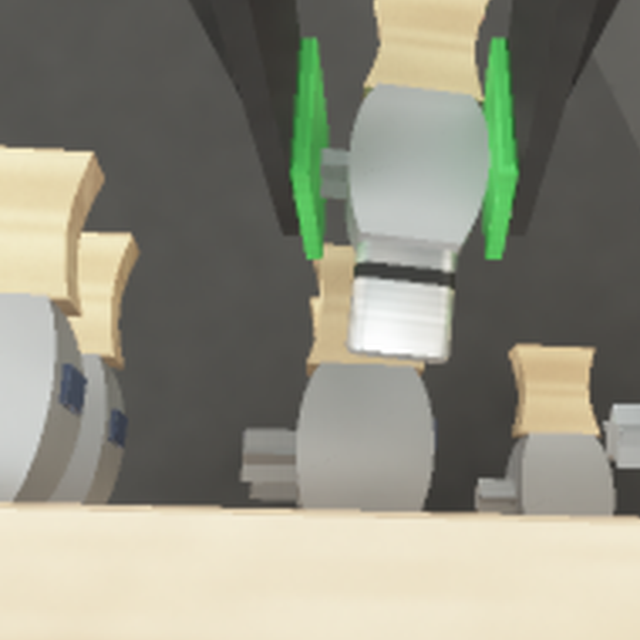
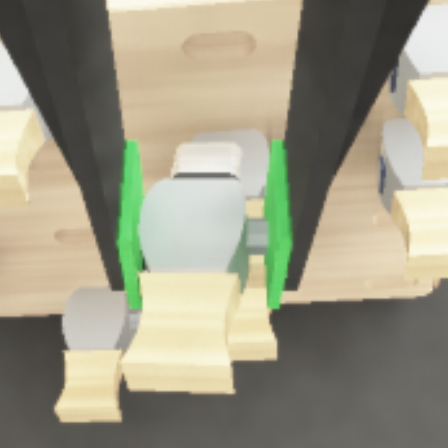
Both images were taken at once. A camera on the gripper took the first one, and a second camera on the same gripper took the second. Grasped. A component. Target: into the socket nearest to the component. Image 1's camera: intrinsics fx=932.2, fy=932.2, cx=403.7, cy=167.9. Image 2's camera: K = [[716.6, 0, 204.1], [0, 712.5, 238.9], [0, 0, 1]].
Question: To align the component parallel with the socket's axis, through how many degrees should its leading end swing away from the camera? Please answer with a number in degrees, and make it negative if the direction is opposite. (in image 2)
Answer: -1
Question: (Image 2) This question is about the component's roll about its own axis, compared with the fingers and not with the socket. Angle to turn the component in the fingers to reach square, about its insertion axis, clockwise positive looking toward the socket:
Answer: +5°
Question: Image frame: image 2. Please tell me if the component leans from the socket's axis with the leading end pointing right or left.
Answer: Right
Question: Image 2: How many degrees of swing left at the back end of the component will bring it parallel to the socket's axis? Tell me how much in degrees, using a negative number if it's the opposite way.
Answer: -4
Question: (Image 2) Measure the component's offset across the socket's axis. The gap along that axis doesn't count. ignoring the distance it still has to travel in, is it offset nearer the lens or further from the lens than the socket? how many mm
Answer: further from the lens, 11 mm
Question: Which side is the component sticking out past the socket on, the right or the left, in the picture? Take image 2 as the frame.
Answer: left
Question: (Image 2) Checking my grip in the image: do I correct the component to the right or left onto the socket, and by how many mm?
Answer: Right, 2 mm
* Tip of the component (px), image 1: [397, 356]
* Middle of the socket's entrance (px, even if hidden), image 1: [376, 518]
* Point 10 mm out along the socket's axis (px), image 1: [378, 422]
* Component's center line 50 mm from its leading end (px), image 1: [429, 19]
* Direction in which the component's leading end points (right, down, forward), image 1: [-0.09, 0.92, -0.38]
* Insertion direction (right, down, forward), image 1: [-0.02, 0.91, -0.41]
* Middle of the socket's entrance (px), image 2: [219, 46]
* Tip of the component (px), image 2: [209, 150]
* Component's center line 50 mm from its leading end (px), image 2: [180, 359]
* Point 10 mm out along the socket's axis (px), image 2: [218, 75]
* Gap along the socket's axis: 20 mm
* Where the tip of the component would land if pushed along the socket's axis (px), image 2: [210, 89]
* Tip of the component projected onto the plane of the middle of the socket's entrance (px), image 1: [393, 524]
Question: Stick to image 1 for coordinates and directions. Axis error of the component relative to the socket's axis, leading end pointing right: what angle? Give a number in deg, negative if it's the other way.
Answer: -4
